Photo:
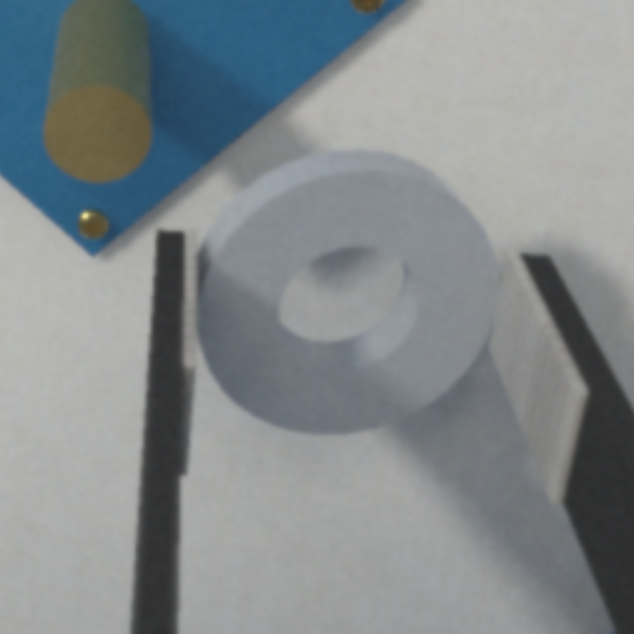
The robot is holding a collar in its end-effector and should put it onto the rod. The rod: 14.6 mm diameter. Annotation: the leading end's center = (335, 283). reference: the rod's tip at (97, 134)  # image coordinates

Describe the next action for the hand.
Tilt the collar's tail end 7 deg left, pivoting on its leading end. Move the collar 29.7 mm left and 24.6 mm to the near side. Then slide it straight on.

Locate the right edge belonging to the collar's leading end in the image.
(480, 258)

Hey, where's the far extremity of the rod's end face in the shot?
(105, 182)

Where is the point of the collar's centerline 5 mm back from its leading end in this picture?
(345, 302)

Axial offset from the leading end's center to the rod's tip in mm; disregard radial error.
4.8 mm

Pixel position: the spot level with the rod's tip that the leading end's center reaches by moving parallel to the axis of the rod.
(330, 264)
